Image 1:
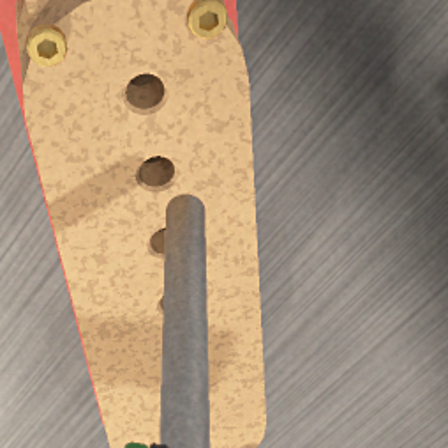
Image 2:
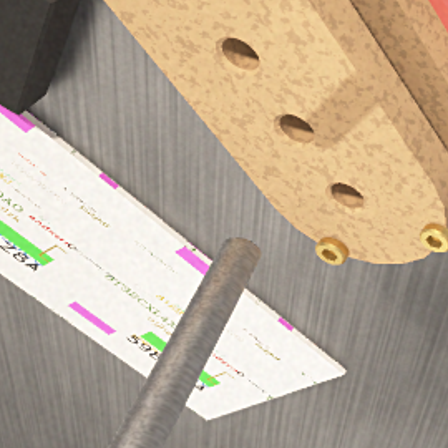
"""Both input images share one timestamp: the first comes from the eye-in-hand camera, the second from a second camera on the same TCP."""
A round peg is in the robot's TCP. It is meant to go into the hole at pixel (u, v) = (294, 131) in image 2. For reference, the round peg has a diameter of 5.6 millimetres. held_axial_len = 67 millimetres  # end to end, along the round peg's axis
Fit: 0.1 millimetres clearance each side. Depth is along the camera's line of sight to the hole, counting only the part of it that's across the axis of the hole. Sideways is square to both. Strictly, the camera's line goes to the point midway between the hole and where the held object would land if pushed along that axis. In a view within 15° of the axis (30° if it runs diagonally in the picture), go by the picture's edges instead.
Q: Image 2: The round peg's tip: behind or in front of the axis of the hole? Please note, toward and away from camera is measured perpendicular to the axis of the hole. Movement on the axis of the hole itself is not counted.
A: Behind
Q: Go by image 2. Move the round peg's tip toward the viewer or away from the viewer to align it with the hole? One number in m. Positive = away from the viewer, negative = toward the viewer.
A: -0.0055
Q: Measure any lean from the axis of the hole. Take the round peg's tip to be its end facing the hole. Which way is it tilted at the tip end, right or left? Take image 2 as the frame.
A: left
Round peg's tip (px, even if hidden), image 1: (185, 209)
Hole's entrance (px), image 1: (157, 174)
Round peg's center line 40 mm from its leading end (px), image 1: (184, 407)
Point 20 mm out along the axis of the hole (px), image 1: (176, 257)
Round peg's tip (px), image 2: (243, 247)
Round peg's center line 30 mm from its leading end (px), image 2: (147, 425)
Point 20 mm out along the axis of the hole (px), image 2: (218, 216)
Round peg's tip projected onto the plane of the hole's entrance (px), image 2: (310, 168)
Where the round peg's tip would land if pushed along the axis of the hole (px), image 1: (166, 132)
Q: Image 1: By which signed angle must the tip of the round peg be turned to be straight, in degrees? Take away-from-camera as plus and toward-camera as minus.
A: -7°
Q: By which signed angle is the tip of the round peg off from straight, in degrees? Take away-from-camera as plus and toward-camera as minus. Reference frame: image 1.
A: +7°
